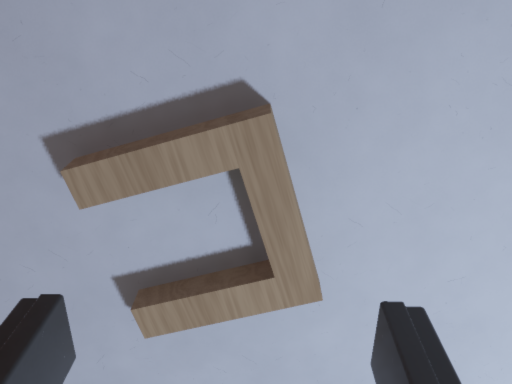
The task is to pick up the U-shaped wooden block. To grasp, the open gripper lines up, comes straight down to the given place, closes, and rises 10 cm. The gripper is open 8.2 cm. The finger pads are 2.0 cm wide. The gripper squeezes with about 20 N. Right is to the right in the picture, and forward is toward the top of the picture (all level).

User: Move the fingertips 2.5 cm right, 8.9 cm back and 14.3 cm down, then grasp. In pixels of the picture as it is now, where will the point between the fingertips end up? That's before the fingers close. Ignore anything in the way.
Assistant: (284, 282)

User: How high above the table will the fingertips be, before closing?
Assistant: 1.2 cm

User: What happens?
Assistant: A finger hits the U-shaped wooden block on the way in.
